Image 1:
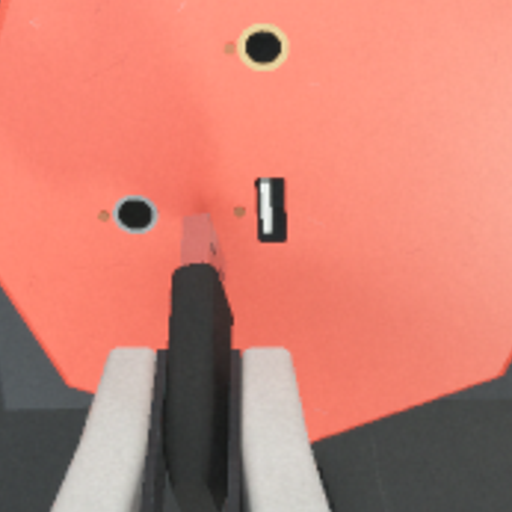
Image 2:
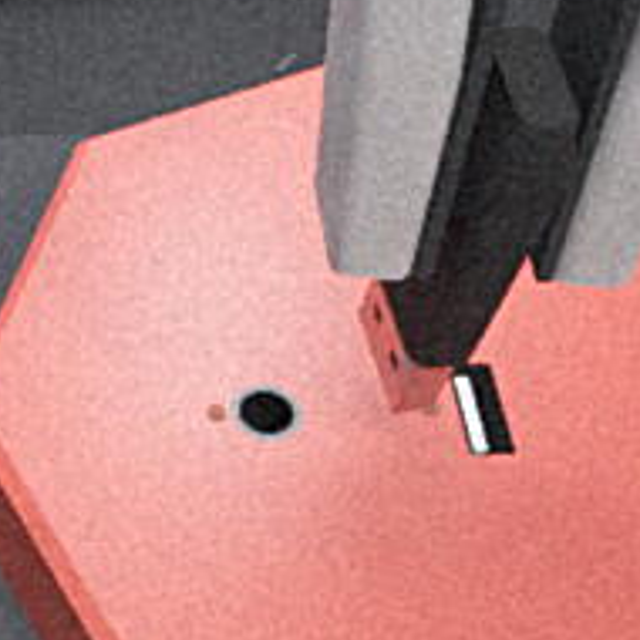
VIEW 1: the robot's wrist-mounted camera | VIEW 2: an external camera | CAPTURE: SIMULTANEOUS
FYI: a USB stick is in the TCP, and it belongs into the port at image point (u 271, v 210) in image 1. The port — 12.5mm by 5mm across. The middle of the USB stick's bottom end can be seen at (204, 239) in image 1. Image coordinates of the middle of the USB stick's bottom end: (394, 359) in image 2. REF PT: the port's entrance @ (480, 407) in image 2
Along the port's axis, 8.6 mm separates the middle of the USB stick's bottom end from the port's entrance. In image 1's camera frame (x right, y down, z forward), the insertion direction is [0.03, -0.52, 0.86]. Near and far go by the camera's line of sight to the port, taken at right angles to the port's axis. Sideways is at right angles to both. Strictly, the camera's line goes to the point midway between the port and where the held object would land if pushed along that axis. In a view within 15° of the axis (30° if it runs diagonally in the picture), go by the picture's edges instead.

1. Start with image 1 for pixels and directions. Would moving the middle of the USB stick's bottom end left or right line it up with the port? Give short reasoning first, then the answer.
Tip at (204, 239), port at (271, 210)
Gap along the axis ≈ 8.6 mm
Pushed straight in, it lands at (207, 213)
Its miss has a component of 63.4 px left
Scale that way ≈ 5.99 px/mm
Offset = 63.4 / 5.99 = 10.6 mm
Answer: right
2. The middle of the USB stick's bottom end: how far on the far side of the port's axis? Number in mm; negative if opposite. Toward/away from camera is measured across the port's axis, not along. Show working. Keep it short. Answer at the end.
Image 1: tip at (204, 239), port at (271, 210)
Image 2: tip at (394, 359), port at (480, 407)
Let g be the gap along the axis, d the offset away from image 1's camera, and s the offset to the right in image 1
s ≈ -10.6 mm
In image 1 it looks 5.1 mm out along the axis: 0.5 g + 0.87 d + 0.04 s = 5.1
In image 2 it looks 2.0 mm out along the axis: 0.66 g - 0.71 d + 0.24 s = 2.0
Solving: g = 8.5 mm, d = 1.5 mm
Answer: 1.5
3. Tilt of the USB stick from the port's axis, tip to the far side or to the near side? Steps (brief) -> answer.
Tip at (204, 239)
50 mm back along its center line: (196, 495)
If it were straight, that would be at (183, 435)
The difference has a component of 65.6 px to the far side
At about 5.76 px/mm, that's 65.6 / 5.76 = 11.4 mm
Its tail end leans asin(11.4 / 50) = 13° that way, so its tip points to the near side
Answer: near side
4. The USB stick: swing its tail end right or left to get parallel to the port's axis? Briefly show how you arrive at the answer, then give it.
Tip at (204, 239)
50 mm back along its center line: (196, 495)
If it were straight, that would be at (183, 435)
The difference has a component of 15.5 px right
At about 7.45 px/mm, that's 15.5 / 7.45 = 2.1 mm
Its tail end leans asin(2.1 / 50) = 2° that way, so its tip points left
Answer: left
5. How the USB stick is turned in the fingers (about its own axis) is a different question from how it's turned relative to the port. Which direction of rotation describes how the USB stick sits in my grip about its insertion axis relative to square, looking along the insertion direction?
Counterclockwise
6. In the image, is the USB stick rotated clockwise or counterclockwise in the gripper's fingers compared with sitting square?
counterclockwise
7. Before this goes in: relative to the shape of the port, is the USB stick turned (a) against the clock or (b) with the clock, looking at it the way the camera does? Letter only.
a
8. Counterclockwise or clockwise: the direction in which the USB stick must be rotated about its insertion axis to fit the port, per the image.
clockwise
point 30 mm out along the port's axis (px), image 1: (268, 311)
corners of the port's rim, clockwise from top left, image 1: (254, 178), (284, 177), (287, 242), (258, 242)
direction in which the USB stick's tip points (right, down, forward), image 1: [0.00, -0.70, 0.71]
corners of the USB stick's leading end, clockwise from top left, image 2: (355, 311), (397, 304), (434, 408), (392, 415)
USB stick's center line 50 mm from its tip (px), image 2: (529, 84)
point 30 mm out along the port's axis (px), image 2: (541, 209)
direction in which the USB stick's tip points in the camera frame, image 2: [-0.06, 0.54, 0.84]
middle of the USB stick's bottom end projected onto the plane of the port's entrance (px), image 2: (380, 411)
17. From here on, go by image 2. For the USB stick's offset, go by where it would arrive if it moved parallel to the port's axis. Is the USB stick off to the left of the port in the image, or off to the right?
It's off to the left.
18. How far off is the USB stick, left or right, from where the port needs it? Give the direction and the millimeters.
9.7 mm left
